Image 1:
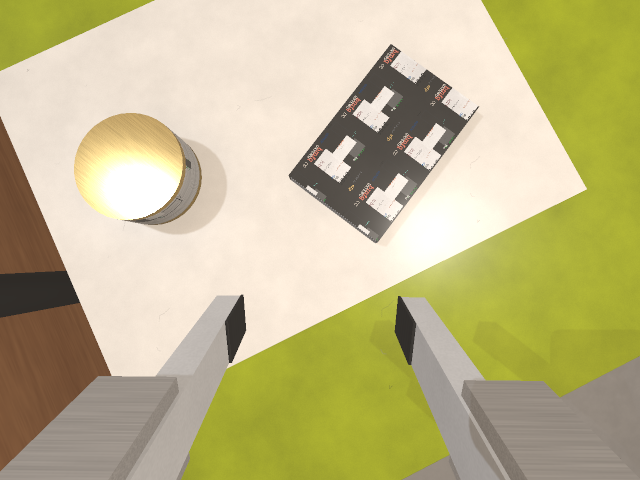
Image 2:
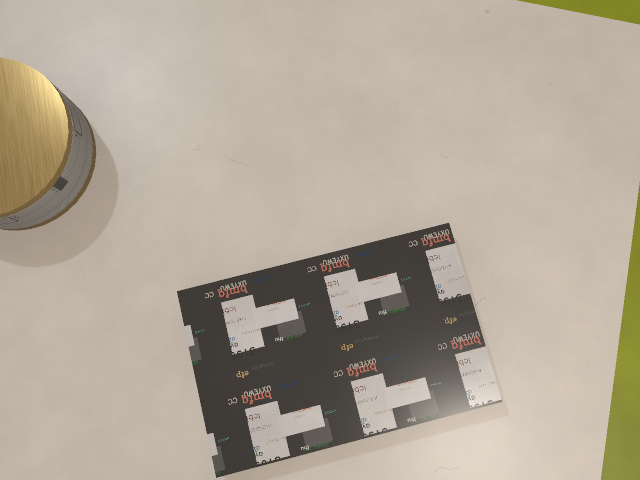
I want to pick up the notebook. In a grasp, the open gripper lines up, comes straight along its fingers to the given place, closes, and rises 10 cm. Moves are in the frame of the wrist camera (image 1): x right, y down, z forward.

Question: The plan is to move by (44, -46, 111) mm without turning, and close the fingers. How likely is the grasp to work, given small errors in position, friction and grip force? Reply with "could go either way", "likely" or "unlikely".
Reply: unlikely

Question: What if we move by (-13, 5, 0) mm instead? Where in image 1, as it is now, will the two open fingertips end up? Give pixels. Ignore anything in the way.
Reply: (217, 322) and (368, 323)

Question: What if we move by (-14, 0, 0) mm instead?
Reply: (215, 312) and (366, 314)
